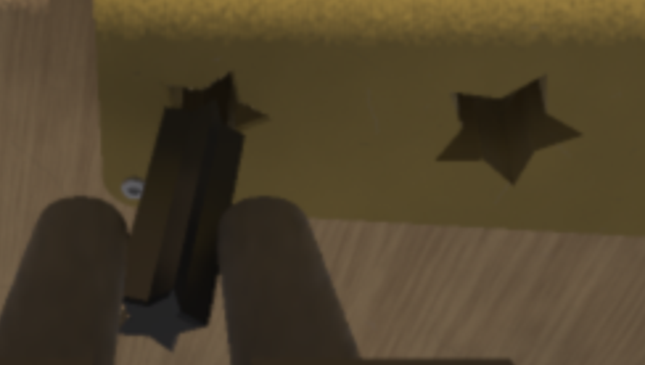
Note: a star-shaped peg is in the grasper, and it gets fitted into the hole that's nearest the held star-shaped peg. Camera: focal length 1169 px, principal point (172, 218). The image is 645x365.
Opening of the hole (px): (211, 115)
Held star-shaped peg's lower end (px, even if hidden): (201, 128)
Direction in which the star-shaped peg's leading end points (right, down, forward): [0.17, -0.70, 0.70]
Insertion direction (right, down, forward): [0.07, -0.71, 0.70]
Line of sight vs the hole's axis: 40°
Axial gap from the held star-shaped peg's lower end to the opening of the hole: 3 mm
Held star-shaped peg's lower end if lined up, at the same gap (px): (209, 129)
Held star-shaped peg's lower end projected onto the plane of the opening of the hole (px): (202, 113)

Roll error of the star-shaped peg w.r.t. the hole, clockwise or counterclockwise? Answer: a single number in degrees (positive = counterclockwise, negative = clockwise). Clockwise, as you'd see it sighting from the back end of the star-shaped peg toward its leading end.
0

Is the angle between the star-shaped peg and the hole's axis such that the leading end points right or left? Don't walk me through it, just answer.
Right

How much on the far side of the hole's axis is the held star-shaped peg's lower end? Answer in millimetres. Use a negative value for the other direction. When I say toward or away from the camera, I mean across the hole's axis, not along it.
0
